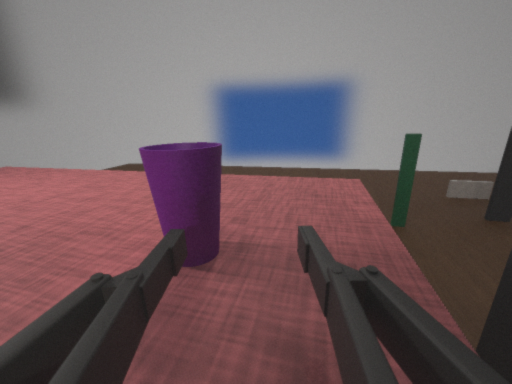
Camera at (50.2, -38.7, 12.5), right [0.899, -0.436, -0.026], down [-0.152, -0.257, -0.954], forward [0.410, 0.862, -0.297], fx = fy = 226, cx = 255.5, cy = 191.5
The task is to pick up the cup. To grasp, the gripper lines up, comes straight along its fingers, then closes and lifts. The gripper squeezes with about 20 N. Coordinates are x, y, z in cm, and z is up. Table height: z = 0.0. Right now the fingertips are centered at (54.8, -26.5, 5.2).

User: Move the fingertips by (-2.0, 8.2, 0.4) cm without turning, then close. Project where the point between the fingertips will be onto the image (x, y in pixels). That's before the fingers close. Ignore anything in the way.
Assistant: (187, 201)

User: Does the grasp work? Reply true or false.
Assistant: true

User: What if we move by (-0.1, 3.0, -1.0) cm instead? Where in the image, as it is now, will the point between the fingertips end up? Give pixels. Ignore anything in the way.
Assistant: (226, 235)

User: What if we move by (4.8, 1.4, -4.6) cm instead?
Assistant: (290, 267)

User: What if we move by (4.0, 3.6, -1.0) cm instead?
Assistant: (268, 221)

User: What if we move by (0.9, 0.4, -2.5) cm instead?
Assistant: (252, 266)

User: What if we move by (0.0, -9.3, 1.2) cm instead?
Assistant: (370, 351)

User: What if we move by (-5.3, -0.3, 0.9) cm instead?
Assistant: (149, 252)

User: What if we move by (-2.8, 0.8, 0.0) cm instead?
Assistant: (196, 245)

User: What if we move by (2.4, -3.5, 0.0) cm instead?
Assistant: (305, 258)
